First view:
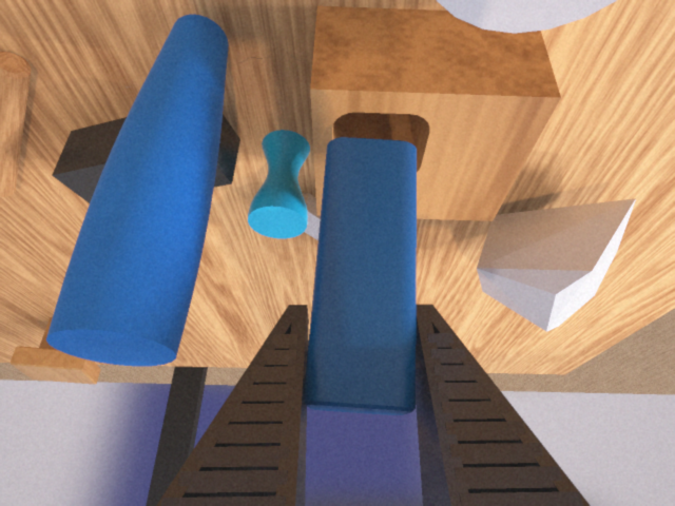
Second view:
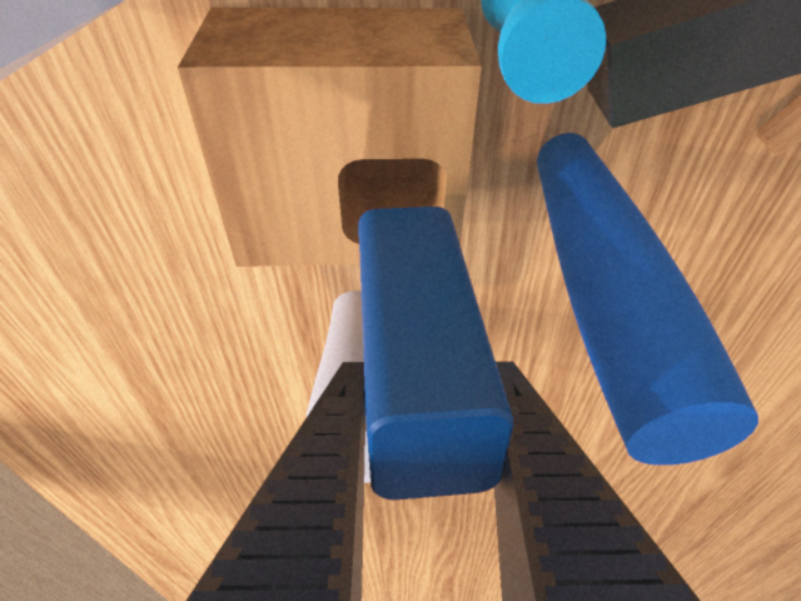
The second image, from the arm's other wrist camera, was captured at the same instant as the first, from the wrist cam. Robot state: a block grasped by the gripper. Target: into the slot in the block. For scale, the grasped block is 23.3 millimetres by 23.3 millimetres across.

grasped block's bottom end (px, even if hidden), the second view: x=405, y=246
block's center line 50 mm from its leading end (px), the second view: x=429, y=394
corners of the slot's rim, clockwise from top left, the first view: x=332, y=111, x=434, y=114, x=417, y=179, x=332, y=176
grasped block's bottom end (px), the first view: x=370, y=162
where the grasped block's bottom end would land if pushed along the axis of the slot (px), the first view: x=369, y=135
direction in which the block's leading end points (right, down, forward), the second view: [-0.09, -0.63, 0.77]
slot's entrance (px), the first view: x=378, y=148
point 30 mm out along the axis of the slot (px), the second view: x=396, y=285
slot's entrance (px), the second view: x=392, y=204
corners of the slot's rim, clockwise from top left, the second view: x=335, y=159, x=448, y=158, x=441, y=243, x=343, y=245
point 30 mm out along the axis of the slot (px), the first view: x=380, y=234
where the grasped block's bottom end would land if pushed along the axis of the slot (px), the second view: x=403, y=221
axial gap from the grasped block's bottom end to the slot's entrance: 10.4 mm
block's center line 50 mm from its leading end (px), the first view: x=360, y=345
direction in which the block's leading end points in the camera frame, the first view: [0.06, -0.93, 0.37]
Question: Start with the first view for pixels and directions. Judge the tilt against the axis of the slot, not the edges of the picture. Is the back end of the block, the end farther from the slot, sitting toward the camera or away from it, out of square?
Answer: Away from it
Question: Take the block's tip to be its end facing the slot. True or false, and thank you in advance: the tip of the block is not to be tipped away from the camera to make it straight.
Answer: False
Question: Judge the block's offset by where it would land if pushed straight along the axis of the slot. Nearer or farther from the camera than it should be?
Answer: nearer
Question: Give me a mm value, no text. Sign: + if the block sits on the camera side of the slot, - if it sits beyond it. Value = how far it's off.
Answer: 5.7
